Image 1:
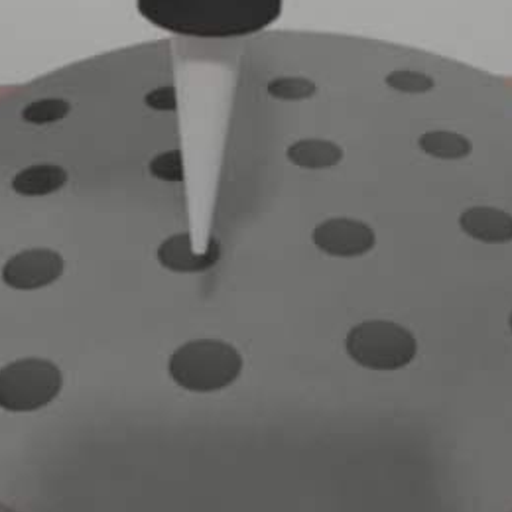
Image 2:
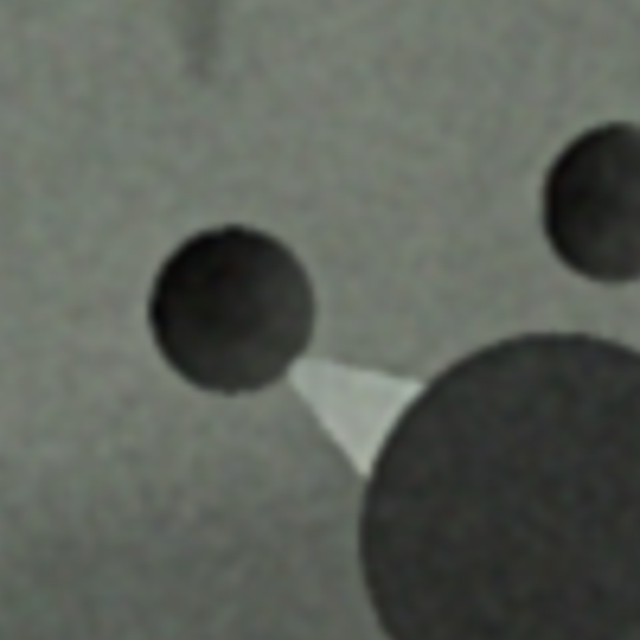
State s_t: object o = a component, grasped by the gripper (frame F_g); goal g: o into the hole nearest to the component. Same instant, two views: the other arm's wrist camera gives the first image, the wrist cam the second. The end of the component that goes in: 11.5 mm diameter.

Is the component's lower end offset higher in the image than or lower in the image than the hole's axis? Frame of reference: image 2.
Higher

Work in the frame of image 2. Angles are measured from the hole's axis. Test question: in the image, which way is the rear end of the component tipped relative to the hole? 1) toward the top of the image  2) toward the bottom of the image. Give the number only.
1

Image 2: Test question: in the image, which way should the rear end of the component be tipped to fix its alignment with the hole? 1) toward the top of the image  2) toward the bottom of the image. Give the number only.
2

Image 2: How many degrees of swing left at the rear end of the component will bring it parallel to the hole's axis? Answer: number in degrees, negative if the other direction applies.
4

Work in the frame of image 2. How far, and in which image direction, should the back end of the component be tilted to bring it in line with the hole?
4° to the left
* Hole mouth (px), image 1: (205, 364)
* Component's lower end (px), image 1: (199, 249)
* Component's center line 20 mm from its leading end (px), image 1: (202, 146)
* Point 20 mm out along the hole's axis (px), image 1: (199, 282)
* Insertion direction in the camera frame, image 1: [-0.03, 0.72, 0.69]
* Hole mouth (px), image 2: (232, 310)
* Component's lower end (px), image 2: (306, 373)
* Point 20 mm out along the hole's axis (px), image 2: (283, 366)
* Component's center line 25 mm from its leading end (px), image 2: (427, 451)
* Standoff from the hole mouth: 26 mm
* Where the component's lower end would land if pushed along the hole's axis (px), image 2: (235, 298)
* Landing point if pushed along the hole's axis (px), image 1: (207, 360)

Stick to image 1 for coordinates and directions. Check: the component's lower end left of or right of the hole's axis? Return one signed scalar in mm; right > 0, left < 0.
0

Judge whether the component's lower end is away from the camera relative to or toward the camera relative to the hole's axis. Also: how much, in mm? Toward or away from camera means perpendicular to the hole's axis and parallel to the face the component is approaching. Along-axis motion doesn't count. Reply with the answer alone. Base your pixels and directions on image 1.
1 mm away

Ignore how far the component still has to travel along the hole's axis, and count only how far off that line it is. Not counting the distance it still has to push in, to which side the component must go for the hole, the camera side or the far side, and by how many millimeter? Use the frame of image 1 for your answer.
To the camera side, 1 mm.
